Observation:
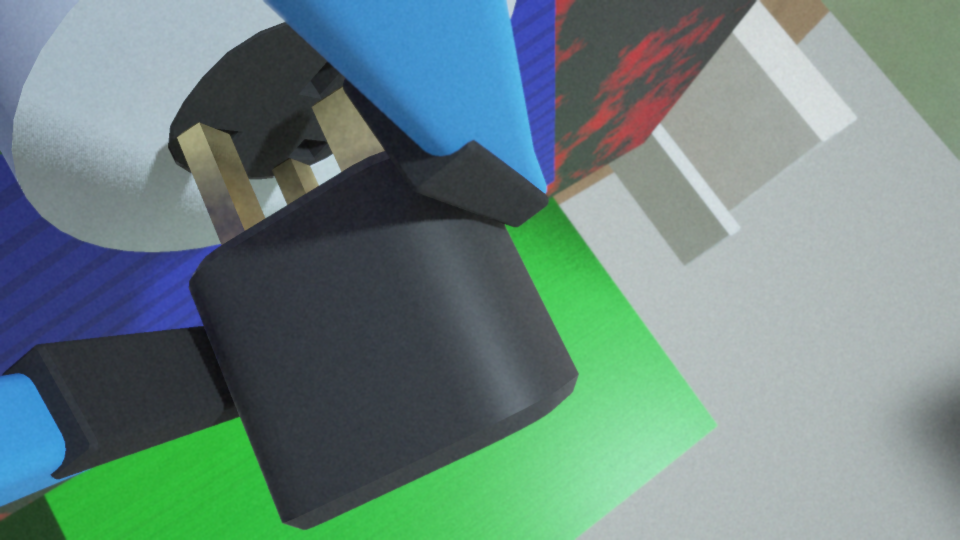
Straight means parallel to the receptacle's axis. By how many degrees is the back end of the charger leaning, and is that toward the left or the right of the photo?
8°, toward the left.
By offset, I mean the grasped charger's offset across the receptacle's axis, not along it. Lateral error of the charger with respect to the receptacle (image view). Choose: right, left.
Left
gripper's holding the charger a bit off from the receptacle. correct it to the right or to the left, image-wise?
to the right
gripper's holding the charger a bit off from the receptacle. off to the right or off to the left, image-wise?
to the left
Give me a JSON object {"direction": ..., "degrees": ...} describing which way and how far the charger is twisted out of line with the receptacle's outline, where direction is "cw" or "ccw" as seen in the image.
{"direction": "cw", "degrees": 13}
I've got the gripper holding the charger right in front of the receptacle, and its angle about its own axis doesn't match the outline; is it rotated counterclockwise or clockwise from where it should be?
It's rotated 13° clockwise from where it should be.
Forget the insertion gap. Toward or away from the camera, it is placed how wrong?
Too much toward the camera
